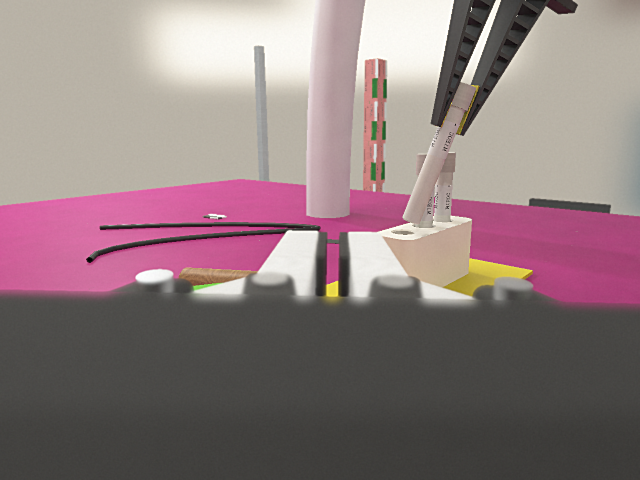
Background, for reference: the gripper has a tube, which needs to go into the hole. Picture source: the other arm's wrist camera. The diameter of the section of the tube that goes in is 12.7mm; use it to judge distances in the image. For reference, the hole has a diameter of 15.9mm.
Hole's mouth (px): [403, 231]
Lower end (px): [410, 221]
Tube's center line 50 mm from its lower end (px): [437, 153]
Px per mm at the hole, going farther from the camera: 0.3
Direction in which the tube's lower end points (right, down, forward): [-0.32, 0.92, 0.24]
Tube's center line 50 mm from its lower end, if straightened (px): [413, 148]
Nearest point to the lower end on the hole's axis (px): [403, 221]
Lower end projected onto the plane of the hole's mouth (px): [410, 232]
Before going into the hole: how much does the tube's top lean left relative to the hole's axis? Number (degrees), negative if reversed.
-19
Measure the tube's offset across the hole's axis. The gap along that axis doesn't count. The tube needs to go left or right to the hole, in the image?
Left
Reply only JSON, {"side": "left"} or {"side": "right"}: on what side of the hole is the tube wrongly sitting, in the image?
{"side": "right"}
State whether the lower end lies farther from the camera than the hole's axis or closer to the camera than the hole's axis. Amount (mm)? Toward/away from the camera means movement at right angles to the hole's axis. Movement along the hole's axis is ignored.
Unclear from this view: probably between 4.0 mm closer and 10.0 mm farther. A closer look or another angle would help.
